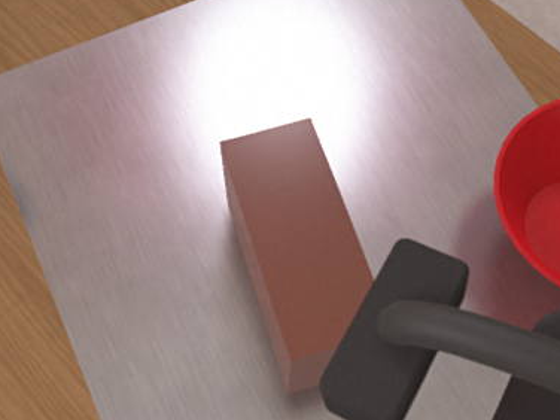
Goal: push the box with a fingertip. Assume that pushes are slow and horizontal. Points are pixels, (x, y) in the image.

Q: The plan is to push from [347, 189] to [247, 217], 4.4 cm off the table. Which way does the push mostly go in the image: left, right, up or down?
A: left

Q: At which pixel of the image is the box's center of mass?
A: [299, 259]

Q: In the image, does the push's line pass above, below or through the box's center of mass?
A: Above it

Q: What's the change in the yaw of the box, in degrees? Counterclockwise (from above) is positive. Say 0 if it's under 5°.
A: 37
